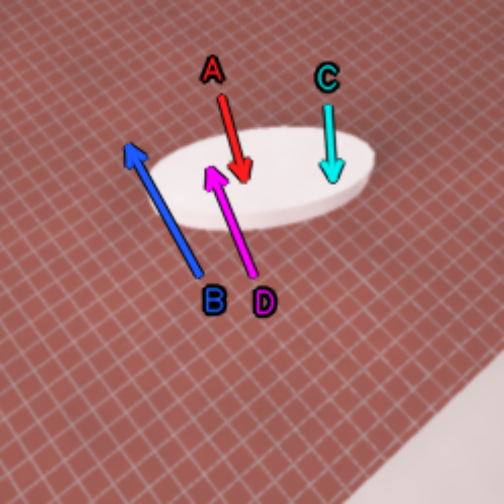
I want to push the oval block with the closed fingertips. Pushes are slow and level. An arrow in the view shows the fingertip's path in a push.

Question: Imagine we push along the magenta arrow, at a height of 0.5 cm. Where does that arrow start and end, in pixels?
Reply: From (253, 275) to (210, 170)

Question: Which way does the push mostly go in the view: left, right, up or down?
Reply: up

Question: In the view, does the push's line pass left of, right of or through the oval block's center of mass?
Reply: Left of it

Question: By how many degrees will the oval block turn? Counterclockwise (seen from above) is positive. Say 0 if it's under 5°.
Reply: -39
